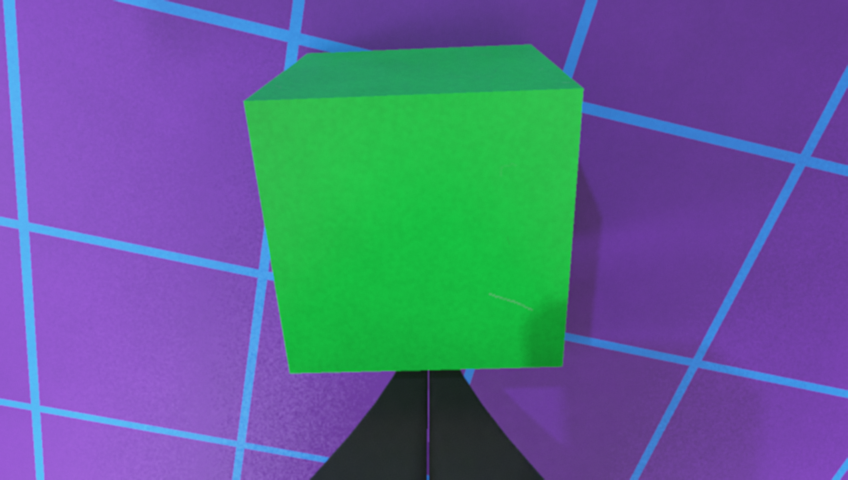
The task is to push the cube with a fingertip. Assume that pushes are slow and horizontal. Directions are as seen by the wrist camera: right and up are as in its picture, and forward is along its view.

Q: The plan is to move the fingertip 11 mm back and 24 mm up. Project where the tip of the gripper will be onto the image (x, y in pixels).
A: [427, 237]

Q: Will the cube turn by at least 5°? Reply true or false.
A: false

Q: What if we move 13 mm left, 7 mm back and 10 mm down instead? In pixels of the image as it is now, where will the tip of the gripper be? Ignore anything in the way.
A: [356, 421]

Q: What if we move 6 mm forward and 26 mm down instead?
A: [428, 476]
